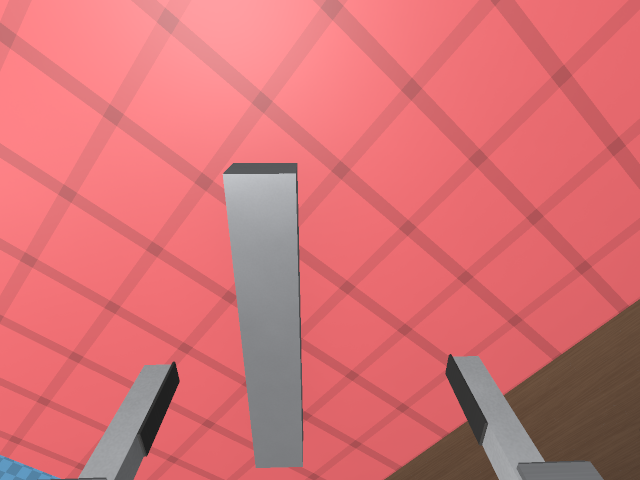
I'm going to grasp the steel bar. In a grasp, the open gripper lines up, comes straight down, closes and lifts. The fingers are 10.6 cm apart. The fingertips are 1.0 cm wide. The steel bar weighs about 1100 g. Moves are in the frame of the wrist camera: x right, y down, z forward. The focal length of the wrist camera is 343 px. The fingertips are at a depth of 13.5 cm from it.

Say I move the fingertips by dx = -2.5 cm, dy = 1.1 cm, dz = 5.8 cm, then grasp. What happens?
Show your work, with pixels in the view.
Open fingertips: (176, 351) and (365, 346)
Their height above the table: 1.8 cm
Way in: clear.
The fingers overlap it by 0.5 cm from their tips.
Width at the pads: 3.0 cm
Once gripped, the pads press on it head-on.
Weight: about 1100 g
Center of mass: (273, 338), 0.2 cm horizontally from the middle of where it's gripped
The pads can hold that.
Answer: It's held firmly, and lifts cleanly.

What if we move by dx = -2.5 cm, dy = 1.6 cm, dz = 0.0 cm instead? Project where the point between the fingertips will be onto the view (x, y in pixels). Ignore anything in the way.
(250, 408)

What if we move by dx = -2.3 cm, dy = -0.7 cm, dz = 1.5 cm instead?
(261, 337)

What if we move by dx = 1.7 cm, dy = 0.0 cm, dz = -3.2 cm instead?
(366, 407)

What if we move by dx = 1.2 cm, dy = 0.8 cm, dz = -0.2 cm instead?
(343, 390)
